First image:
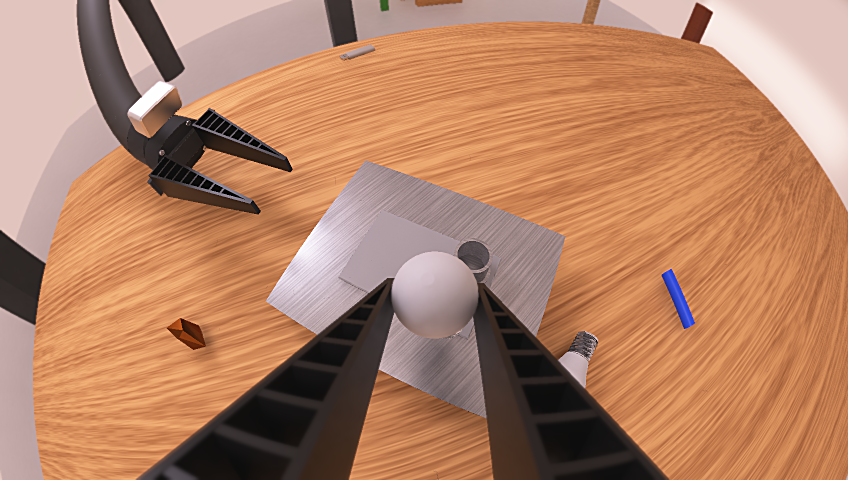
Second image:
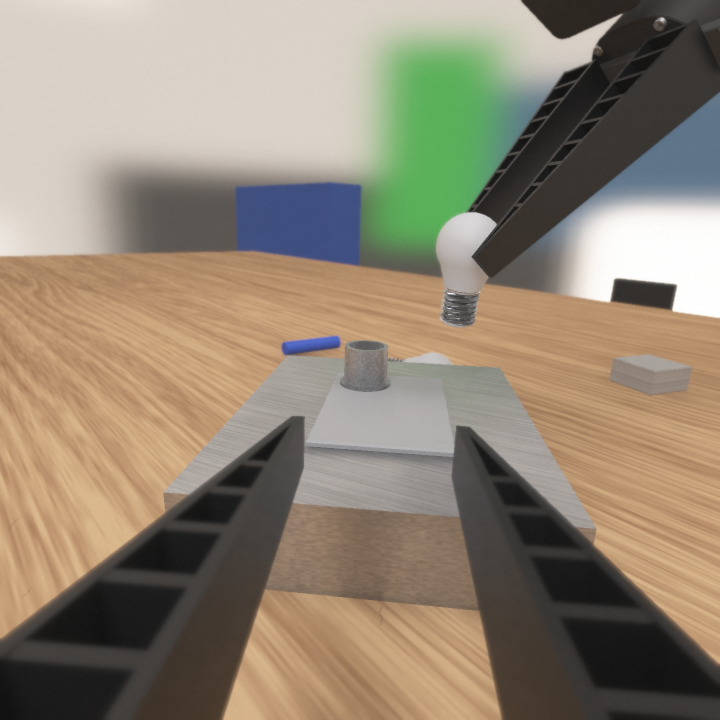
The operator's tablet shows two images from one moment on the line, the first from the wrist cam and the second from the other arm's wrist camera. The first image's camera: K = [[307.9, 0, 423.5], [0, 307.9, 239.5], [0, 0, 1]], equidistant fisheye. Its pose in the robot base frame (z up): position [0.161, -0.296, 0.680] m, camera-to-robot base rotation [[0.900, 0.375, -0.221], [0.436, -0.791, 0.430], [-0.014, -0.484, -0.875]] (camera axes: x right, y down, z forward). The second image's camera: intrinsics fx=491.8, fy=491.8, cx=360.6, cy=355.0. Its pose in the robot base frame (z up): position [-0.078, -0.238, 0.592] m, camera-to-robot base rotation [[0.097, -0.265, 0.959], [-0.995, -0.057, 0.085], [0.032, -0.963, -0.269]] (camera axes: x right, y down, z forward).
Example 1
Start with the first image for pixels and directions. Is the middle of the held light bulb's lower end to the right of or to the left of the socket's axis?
left

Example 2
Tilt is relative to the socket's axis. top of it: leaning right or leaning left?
left

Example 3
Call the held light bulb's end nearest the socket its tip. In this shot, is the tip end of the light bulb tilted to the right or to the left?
It's tilted to the right.

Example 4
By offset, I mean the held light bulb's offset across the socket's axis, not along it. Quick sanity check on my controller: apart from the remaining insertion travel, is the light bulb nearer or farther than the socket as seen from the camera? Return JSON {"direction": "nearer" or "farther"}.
{"direction": "nearer"}

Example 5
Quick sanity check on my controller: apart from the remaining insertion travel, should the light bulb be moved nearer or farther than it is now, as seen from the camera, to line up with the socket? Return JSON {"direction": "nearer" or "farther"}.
{"direction": "farther"}
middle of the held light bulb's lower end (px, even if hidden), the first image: [446, 321]
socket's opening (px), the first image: [473, 255]
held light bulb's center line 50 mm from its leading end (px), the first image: [427, 278]
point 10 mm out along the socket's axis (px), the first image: [476, 246]
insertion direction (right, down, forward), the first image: [0.01, 0.48, 0.88]
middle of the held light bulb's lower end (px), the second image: [456, 321]
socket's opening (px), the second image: [366, 345]
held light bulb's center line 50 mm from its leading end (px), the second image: [475, 213]
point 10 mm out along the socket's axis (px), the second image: [367, 325]
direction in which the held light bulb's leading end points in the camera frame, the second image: [-0.08, 0.90, 0.42]
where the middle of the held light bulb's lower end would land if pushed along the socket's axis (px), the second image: [454, 349]
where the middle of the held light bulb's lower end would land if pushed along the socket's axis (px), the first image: [445, 327]
